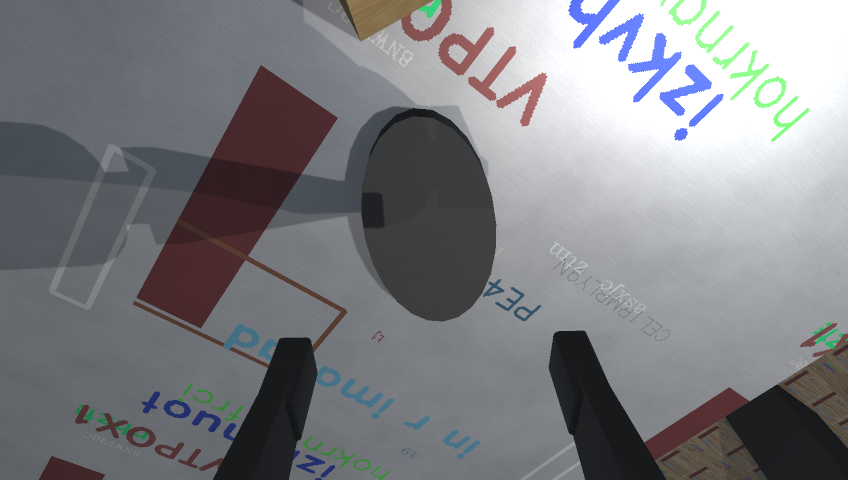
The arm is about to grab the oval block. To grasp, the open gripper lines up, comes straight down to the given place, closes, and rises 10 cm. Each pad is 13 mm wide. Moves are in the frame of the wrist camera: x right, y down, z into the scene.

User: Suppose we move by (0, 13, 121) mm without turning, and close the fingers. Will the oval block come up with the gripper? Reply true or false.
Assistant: false

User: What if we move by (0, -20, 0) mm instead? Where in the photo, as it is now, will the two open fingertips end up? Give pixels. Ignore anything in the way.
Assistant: (314, 287) and (550, 281)

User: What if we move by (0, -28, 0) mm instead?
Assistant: (314, 262) and (550, 256)
